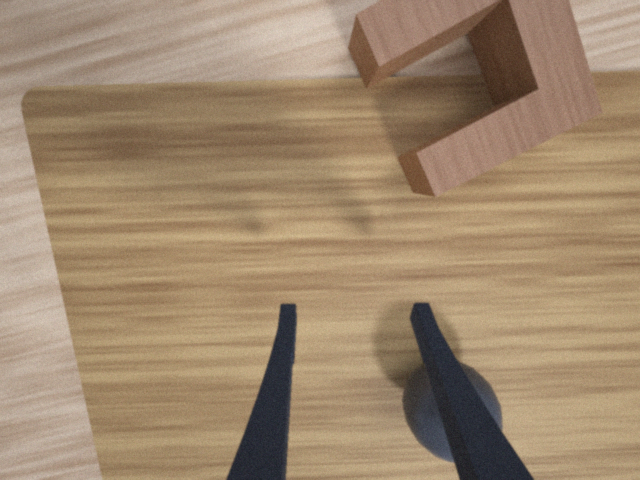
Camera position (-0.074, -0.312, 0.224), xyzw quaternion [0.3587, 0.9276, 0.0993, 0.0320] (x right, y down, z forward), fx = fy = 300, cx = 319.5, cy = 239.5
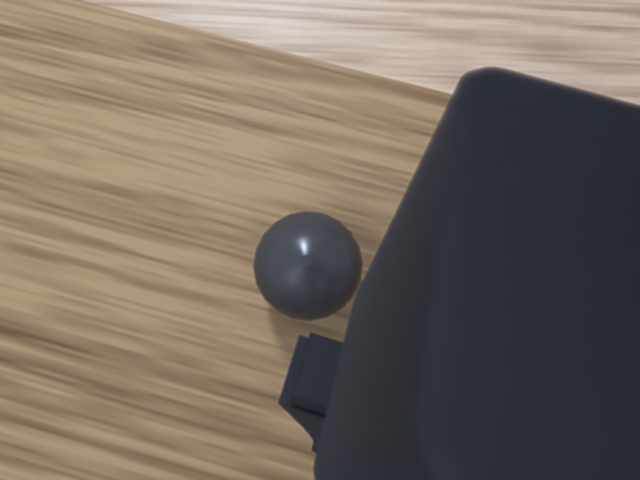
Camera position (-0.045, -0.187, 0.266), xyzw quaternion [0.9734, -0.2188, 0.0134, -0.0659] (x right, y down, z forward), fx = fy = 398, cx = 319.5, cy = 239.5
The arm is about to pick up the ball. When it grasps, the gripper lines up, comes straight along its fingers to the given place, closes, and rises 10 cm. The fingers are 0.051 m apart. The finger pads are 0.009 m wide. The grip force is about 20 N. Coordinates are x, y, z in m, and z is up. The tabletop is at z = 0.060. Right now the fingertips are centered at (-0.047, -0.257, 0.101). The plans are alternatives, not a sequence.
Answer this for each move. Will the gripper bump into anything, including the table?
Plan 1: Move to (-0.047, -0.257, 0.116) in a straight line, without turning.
No.
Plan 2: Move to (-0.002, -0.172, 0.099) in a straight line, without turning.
Yes.
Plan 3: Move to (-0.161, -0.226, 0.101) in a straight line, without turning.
No.
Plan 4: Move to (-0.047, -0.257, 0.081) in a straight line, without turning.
No.
